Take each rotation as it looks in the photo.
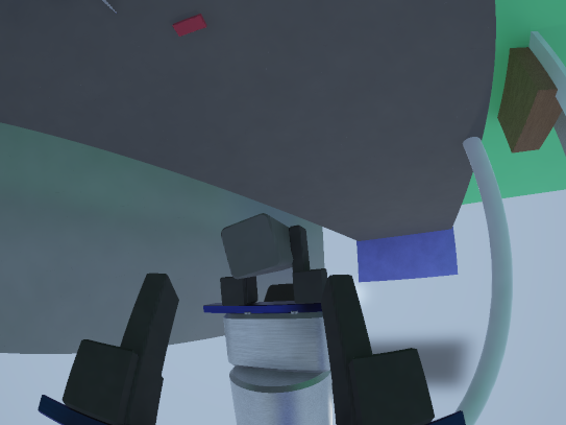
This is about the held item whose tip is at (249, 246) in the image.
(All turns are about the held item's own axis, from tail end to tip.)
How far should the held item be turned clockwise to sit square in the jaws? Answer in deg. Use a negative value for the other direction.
11
